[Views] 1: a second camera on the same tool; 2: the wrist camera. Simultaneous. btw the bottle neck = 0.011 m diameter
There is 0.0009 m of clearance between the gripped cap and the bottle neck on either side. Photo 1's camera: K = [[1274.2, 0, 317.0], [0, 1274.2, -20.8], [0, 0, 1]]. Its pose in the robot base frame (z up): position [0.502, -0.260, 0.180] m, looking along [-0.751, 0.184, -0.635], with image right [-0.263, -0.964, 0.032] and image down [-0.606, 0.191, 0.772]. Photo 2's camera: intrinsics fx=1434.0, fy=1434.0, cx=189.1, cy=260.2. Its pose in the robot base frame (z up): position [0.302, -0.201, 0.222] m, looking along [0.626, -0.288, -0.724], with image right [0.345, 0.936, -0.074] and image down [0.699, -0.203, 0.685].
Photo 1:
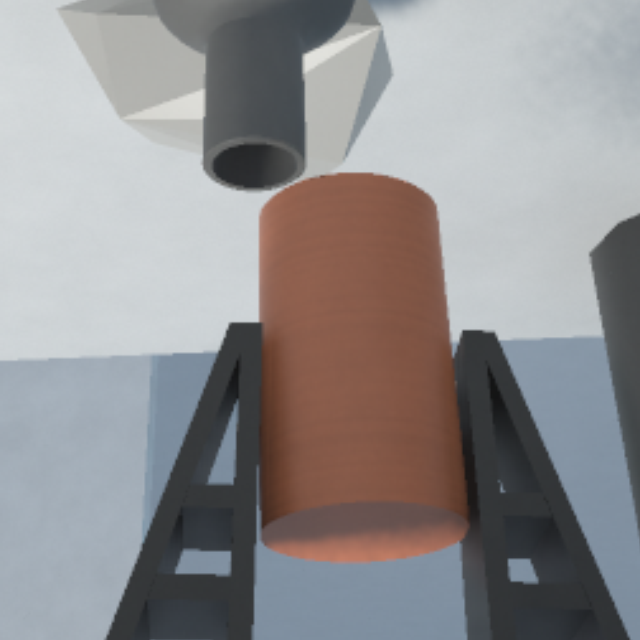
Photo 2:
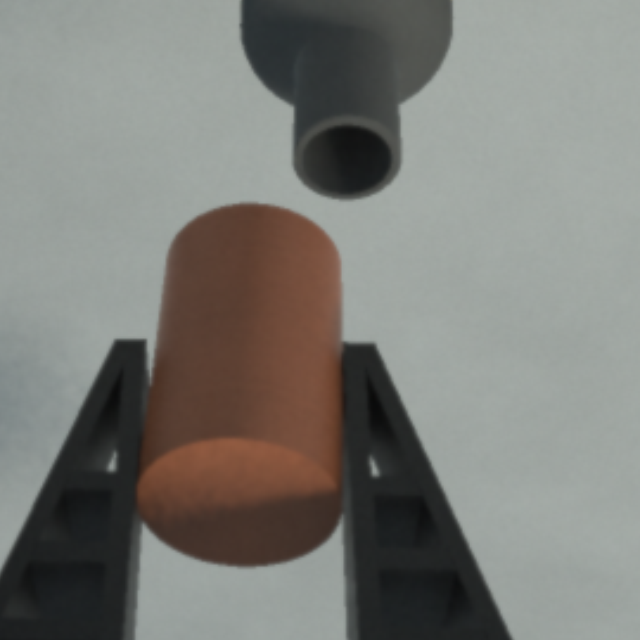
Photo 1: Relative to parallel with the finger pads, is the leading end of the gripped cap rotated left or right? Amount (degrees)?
Left, 2°
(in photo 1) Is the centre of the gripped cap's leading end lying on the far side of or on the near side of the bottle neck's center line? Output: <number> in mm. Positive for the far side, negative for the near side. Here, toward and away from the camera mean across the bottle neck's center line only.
-6
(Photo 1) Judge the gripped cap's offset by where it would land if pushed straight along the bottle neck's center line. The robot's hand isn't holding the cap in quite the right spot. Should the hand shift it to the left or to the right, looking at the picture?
It should shift it to the left.
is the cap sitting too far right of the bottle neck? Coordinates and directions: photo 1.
yes
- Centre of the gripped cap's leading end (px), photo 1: (348, 216)
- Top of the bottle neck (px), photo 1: (254, 166)
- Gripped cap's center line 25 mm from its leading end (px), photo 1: (362, 478)
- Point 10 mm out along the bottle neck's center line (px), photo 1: (254, 252)
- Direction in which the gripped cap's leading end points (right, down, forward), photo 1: [-0.03, -0.78, 0.63]
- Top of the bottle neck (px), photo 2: (346, 160)
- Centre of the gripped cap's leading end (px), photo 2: (253, 267)
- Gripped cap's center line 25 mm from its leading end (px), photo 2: (241, 464)
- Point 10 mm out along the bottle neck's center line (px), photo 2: (347, 226)
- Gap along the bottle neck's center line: 9 mm
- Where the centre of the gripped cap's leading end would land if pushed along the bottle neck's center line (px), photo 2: (257, 205)
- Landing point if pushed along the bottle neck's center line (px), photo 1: (343, 134)
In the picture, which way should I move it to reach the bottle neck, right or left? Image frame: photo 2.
right
